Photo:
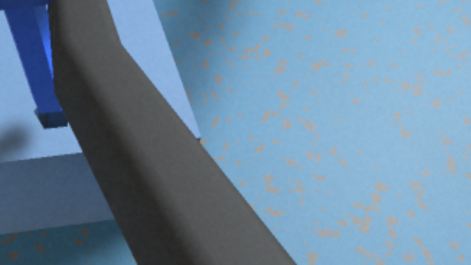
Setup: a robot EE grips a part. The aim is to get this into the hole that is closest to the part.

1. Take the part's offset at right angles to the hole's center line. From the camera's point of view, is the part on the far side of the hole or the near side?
The near side
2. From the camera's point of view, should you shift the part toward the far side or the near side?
The far side
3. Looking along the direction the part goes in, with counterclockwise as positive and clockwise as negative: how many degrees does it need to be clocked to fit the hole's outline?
8°
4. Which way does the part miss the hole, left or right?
left
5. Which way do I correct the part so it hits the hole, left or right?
right
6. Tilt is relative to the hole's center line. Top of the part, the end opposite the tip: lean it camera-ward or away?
Away
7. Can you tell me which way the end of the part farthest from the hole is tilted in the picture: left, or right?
Left
